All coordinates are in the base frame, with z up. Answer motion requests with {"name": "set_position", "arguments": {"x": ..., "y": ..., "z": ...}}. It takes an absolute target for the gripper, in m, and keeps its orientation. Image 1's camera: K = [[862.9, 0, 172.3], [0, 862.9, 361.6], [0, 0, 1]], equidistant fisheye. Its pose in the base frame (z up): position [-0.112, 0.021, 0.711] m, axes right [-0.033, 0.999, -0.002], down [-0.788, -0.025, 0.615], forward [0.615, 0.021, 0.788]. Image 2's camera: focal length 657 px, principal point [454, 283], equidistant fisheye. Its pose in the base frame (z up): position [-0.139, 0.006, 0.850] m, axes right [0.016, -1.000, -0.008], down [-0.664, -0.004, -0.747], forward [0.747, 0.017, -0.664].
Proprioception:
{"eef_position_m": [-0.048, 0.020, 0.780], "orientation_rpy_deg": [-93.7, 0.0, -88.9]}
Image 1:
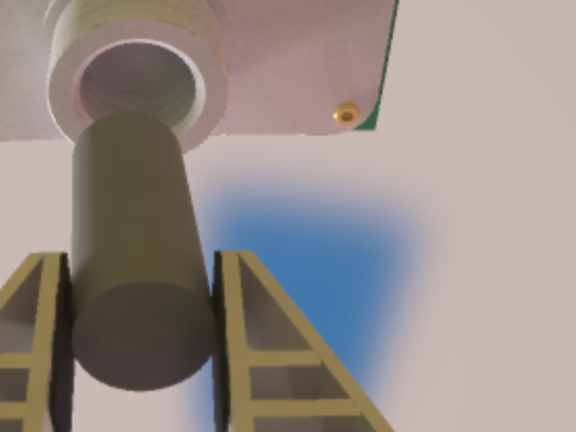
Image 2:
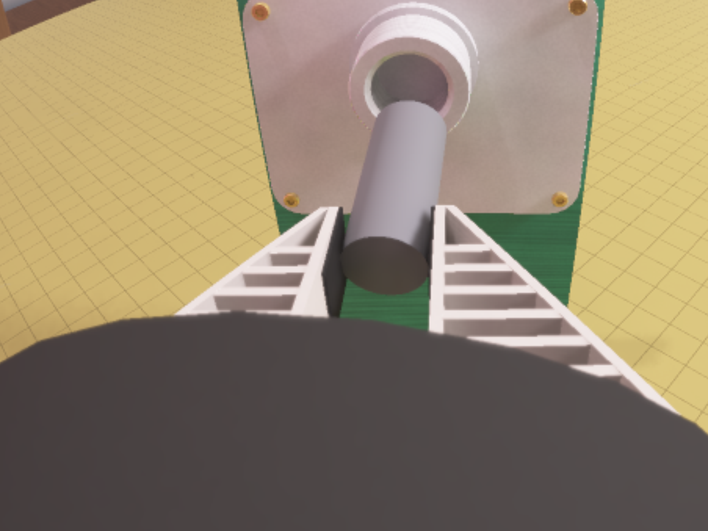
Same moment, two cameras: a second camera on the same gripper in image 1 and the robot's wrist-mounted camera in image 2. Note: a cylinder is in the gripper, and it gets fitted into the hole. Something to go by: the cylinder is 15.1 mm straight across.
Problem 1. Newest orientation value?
[-93.7, 0.0, -88.9]
